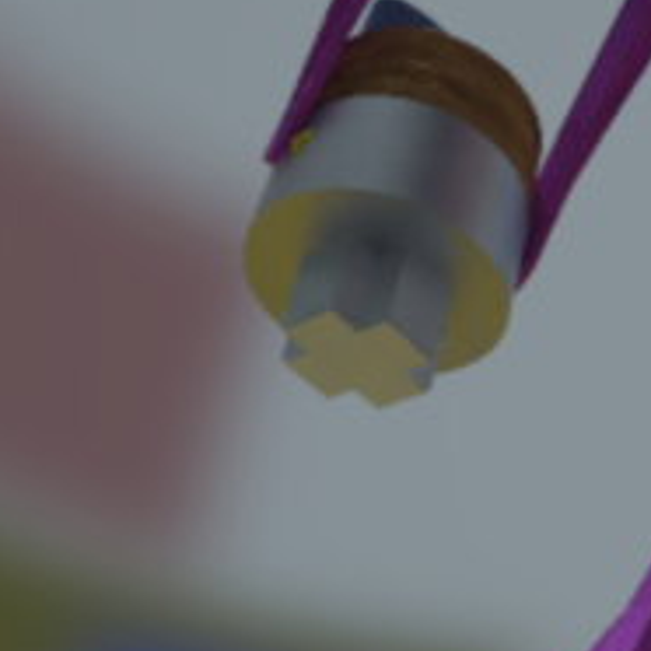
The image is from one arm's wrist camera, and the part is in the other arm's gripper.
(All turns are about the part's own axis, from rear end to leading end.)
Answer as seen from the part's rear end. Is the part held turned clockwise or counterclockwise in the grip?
Counterclockwise
